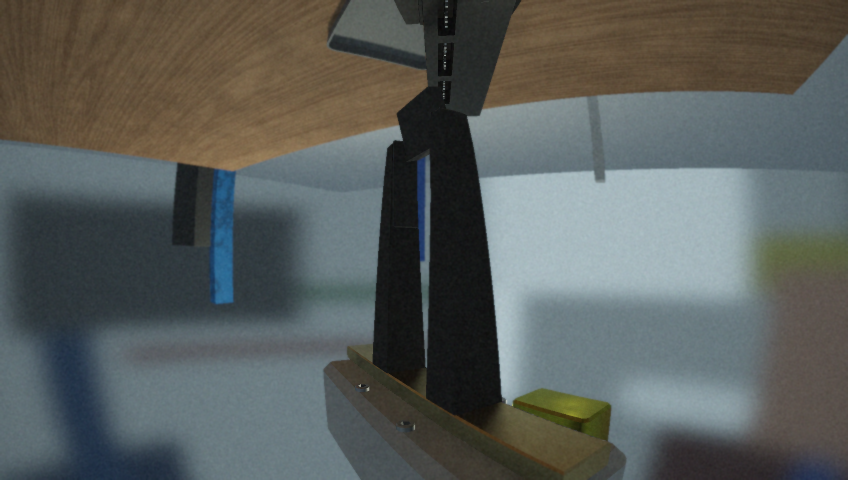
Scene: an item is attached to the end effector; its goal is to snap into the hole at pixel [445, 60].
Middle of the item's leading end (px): [416, 100]
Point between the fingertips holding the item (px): [422, 129]
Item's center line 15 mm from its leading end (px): [427, 141]
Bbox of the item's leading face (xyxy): [395, 85, 440, 113]
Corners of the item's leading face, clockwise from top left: [395, 113], [427, 85], [440, 86], [407, 112]
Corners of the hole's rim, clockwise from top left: [437, 43], [454, 42], [451, 75], [437, 76]
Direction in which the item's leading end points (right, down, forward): [-0.23, -0.97, -0.06]
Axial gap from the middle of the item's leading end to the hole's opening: 14.6 mm
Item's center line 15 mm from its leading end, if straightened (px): [419, 141]
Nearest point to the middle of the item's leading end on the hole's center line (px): [448, 97]
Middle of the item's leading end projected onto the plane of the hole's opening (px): [414, 63]
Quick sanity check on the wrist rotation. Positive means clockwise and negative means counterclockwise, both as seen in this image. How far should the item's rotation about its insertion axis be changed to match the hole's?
-31°
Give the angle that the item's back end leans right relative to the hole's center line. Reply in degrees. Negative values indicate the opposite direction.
10
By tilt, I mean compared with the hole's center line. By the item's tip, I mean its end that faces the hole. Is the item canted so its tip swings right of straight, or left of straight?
Left
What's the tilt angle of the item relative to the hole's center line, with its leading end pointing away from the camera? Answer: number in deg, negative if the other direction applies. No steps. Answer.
-6
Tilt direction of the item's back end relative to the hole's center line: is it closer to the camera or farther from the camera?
Farther
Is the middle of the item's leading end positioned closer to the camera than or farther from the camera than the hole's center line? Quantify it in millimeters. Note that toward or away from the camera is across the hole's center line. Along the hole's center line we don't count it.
Farther, 0.5 mm
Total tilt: 11 deg
